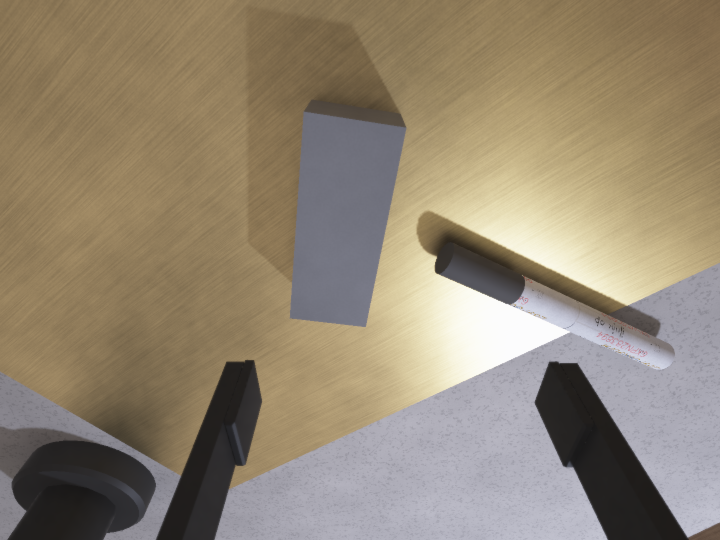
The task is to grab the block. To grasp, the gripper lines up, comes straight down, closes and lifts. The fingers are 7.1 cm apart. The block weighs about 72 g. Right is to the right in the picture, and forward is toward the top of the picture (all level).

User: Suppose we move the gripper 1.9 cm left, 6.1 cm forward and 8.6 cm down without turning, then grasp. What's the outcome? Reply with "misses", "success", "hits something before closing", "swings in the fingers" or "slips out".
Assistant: misses

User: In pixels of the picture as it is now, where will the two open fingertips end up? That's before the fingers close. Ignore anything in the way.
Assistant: (236, 73) and (436, 73)

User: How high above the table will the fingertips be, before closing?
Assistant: 1.1 cm

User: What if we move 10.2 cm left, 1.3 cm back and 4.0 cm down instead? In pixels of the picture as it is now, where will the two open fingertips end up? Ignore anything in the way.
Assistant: (1, 318) and (200, 319)

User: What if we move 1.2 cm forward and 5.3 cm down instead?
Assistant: (287, 239) and (490, 240)
